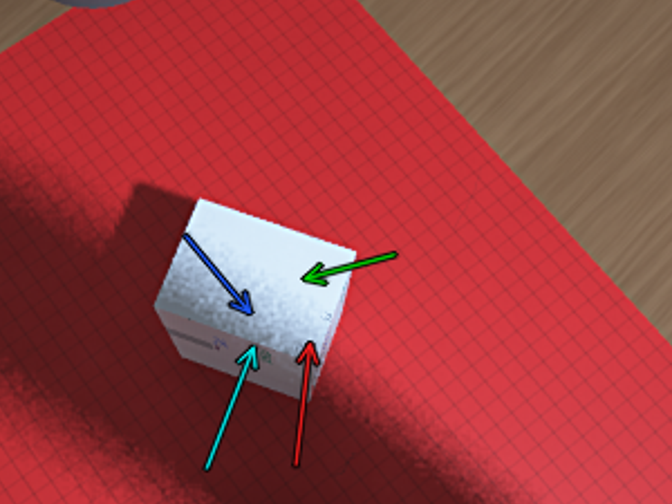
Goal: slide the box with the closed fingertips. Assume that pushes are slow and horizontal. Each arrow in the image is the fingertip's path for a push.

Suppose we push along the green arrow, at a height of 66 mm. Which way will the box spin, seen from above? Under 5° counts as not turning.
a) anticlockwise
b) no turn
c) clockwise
b
